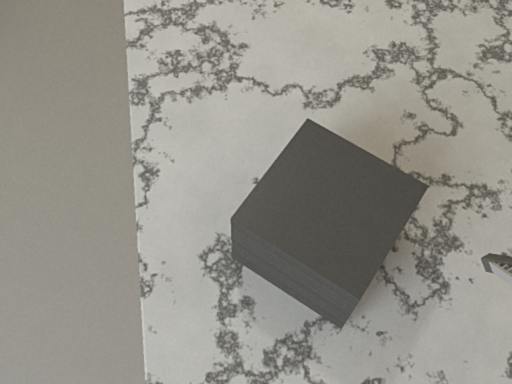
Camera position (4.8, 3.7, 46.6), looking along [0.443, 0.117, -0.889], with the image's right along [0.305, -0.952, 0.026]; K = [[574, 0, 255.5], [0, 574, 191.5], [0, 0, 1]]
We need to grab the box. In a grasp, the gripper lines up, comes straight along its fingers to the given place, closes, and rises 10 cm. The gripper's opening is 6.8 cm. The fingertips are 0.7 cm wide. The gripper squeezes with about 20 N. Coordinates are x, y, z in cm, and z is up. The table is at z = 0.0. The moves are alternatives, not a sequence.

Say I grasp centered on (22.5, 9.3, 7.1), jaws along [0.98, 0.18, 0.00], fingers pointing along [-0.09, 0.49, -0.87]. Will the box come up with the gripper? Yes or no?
No

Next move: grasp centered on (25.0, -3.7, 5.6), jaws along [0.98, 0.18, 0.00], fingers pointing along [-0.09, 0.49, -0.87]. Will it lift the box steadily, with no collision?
No
